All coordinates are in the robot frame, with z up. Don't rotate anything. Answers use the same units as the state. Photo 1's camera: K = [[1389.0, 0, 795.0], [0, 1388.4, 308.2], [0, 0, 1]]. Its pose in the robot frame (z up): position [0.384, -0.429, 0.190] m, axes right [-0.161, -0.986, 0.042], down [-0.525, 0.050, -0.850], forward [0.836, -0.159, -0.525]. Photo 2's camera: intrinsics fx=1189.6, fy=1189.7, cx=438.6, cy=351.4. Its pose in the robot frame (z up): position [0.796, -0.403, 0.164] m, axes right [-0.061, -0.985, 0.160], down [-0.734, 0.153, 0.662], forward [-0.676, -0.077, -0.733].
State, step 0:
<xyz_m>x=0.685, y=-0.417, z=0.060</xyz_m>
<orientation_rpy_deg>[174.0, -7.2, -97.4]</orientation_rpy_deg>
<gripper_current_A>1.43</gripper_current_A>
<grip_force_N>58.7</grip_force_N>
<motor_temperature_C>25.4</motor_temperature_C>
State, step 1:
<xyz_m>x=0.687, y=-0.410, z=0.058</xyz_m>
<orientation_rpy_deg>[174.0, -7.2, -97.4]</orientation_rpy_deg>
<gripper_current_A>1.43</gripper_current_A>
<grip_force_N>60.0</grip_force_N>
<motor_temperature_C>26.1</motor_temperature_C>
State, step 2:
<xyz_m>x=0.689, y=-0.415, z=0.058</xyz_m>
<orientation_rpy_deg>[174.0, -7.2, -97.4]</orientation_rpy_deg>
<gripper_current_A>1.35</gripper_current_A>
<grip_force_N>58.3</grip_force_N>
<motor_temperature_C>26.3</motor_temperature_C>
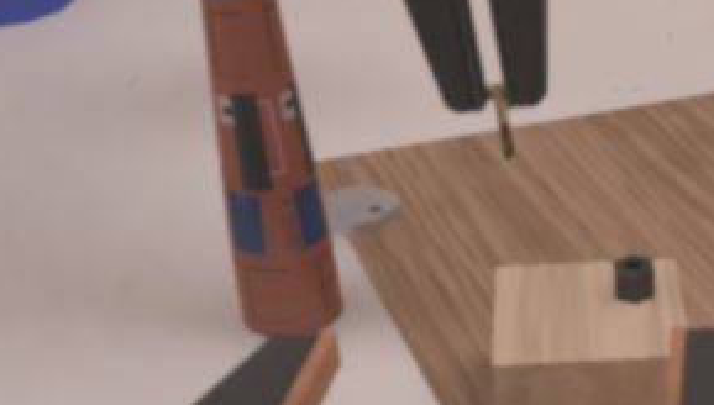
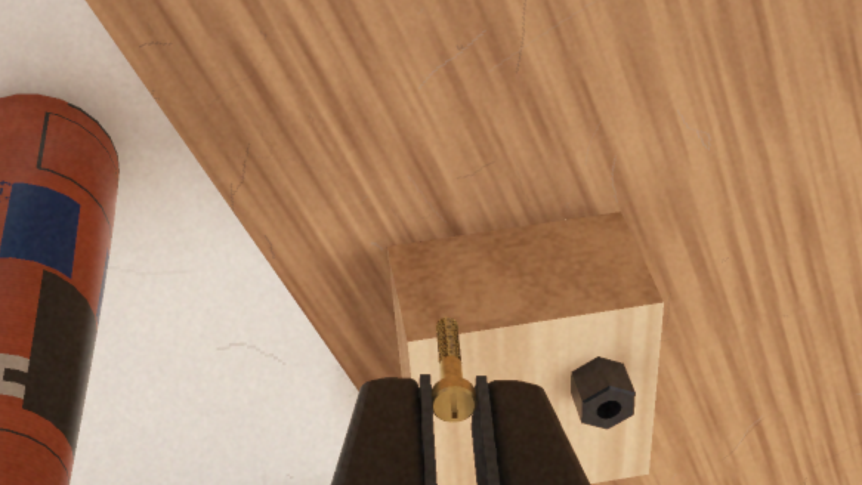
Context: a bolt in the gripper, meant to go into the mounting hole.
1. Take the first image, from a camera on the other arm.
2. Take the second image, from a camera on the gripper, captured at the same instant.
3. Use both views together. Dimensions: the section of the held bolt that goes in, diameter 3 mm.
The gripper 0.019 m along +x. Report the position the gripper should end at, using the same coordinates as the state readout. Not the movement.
x=0.708, y=-0.415, z=0.058
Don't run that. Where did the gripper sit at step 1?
x=0.687, y=-0.410, z=0.058
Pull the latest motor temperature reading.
26.3 C
